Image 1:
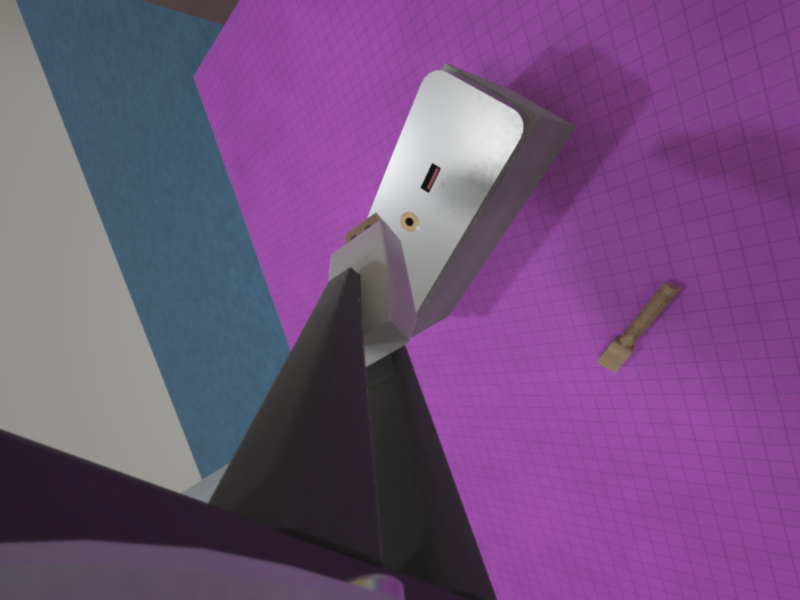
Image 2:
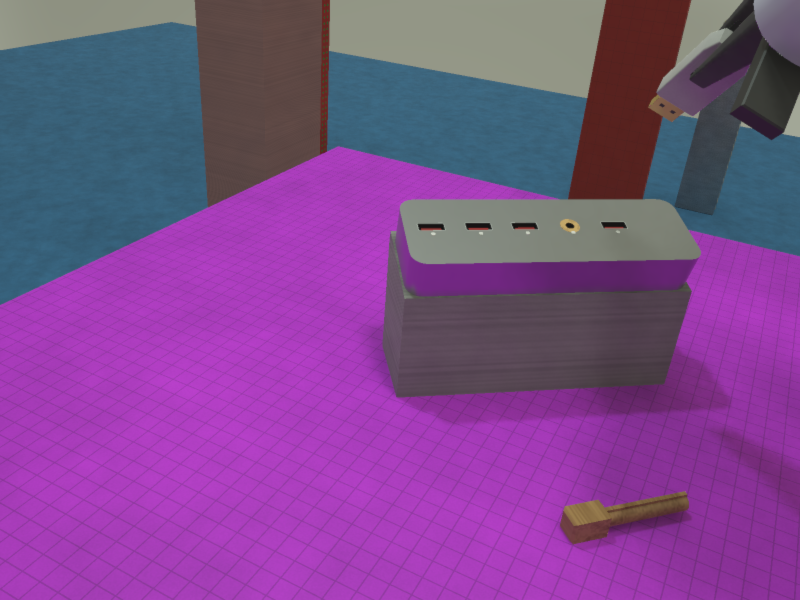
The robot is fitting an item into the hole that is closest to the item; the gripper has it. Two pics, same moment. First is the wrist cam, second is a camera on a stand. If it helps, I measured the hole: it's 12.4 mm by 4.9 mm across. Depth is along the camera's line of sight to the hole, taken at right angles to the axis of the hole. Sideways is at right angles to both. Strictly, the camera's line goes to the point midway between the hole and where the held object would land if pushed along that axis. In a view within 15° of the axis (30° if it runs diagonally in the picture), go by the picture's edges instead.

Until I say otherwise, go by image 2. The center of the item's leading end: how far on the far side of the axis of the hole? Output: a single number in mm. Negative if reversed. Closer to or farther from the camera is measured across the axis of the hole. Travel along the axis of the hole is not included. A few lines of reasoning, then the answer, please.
Image 2: leading end at (661, 111), hole at (614, 225)
Image 1: leading end at (364, 228), hole at (430, 178)
Let g be the gap along the axis, d the offset away from image 2's camera, and s the offset to the right in image 2
s ≈ 0.0 mm
In image 2 it looks 51.2 mm out along the axis: 0.81 g + 0.58 d = 51.2
In image 1 it looks 4.1 mm across the axis (down is positive): -1.0 d - 0.04 s = 4.1
Solving: g = 66.1 mm, d = -4.1 mm
Answer: -4.1
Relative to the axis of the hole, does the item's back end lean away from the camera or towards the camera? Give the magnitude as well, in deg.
towards, 25°
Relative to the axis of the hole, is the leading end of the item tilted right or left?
left
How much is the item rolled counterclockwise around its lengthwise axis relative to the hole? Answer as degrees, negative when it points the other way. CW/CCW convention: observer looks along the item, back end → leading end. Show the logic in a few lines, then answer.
Across its leading end, its midline runs from (649, 103) to (673, 118)
Matched to the hole, that would run from (648, 110) to (674, 111)
So it's rolled about 31° clockwise
Answer: -31
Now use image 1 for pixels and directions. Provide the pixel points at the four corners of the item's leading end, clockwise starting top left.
(344, 234), (376, 211), (385, 222), (354, 244)
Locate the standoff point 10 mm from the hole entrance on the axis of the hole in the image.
(422, 182)
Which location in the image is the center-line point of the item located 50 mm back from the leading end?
(371, 347)
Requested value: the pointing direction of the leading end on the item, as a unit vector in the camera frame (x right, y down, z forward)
[-0.09, -0.62, 0.78]
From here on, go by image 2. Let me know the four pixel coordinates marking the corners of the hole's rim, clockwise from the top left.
(600, 222), (624, 222), (627, 228), (603, 228)
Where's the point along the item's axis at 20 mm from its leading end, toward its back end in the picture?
(689, 87)
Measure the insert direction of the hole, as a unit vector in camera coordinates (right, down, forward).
[-0.11, 0.69, 0.71]
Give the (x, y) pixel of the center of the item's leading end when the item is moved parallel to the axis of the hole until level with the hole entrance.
(612, 230)
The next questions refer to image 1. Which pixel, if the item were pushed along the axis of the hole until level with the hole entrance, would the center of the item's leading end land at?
(434, 186)
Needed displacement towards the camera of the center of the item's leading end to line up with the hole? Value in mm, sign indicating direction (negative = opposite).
0.0
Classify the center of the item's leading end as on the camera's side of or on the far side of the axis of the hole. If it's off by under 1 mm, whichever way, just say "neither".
neither
